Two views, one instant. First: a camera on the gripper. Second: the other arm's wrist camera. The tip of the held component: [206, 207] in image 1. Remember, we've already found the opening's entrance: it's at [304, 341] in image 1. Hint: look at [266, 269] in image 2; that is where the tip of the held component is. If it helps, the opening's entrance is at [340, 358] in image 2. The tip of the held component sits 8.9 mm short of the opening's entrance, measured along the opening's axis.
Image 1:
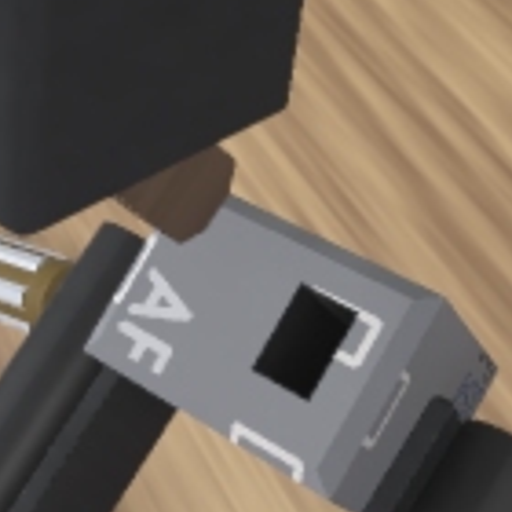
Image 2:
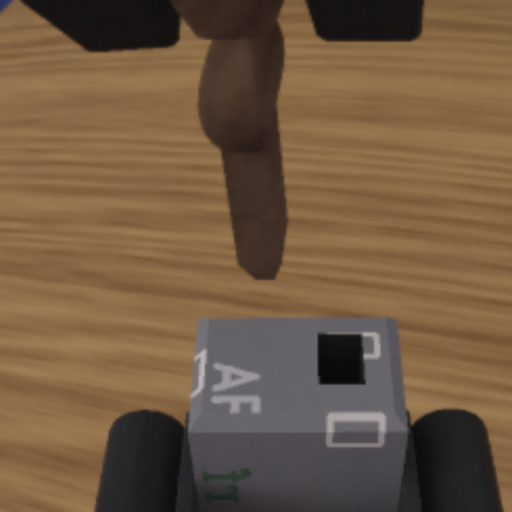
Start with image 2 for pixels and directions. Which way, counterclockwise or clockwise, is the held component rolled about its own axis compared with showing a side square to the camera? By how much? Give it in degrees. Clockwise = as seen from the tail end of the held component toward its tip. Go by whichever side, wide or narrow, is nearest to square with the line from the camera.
Clockwise, 11 degrees

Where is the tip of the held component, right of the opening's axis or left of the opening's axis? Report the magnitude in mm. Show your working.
Tip at [266, 269], opening at [340, 358]
Gap along the axis ≈ 8.9 mm
Pushed straight in, it lands at [268, 329]
Its miss has a component of 72.2 px left
Scale that way ≈ 9.1 px/mm
Offset = 72.2 / 9.1 = 7.9 mm
=> Left, 7.9 mm

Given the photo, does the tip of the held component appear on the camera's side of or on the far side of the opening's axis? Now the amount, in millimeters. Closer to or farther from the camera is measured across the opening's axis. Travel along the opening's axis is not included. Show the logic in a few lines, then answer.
Image 2: tip at [266, 269], opening at [340, 358]
Image 1: tip at [206, 207], opening at [304, 341]
Let g be the gap along the axis, d the offset away from image 2's camera, and s the offset to the right in image 2
s ≈ -7.9 mm
In image 2 it looks 9.0 mm out along the axis: 0.68 g + 0.73 d + 0.04 s = 9.0
In image 1 it looks -2.8 mm across the axis (down is positive): -0.98 d - 0.19 s = -2.8
Solving: g = 9.0 mm, d = 4.4 mm
=> Far side, 4.4 mm

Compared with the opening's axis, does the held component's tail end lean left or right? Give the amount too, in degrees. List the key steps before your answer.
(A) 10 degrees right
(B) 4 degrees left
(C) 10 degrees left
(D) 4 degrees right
Tip at [266, 269]
30 mm back along its center line: [235, 10]
If it were straight, that would be at [260, 8]
The difference has a component of 24.8 px left
At about 11.86 px/mm, that's 24.8 / 11.86 = 2.1 mm
Its tail end leans asin(2.1 / 30) = 4° that way, so its tip points right
=> B

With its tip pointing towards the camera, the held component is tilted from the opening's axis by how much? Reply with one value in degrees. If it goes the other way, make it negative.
0

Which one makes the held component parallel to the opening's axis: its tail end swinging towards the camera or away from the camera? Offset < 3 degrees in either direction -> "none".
none

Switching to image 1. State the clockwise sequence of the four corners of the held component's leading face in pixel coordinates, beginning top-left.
[208, 182], [229, 195], [204, 231], [183, 218]

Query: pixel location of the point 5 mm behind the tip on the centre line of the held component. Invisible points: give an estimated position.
[177, 182]

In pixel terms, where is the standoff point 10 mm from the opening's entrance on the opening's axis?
[263, 306]

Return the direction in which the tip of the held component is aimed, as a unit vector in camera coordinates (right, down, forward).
[0.54, 0.38, 0.76]

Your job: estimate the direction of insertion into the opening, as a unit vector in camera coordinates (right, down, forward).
[0.49, 0.35, 0.80]

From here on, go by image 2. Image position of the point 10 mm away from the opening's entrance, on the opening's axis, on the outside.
[344, 290]

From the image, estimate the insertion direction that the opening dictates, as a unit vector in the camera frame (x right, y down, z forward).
[-0.04, 0.60, 0.80]

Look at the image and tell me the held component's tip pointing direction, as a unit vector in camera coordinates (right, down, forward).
[0.03, 0.60, 0.80]

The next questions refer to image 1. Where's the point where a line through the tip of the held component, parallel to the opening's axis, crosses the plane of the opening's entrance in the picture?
[245, 243]
